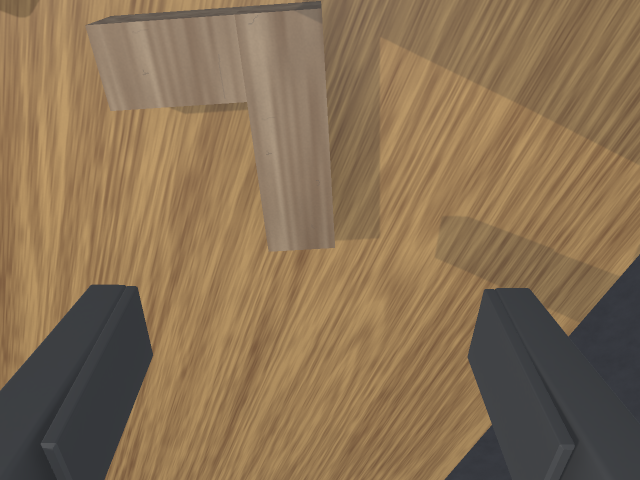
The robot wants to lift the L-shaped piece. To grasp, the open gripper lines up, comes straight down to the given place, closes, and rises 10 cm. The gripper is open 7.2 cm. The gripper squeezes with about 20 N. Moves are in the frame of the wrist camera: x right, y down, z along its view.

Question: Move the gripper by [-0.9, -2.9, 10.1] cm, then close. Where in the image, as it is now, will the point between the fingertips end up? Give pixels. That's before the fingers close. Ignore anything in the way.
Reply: [295, 213]

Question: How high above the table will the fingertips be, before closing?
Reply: 0.3 cm

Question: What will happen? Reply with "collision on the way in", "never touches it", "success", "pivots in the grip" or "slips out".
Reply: success
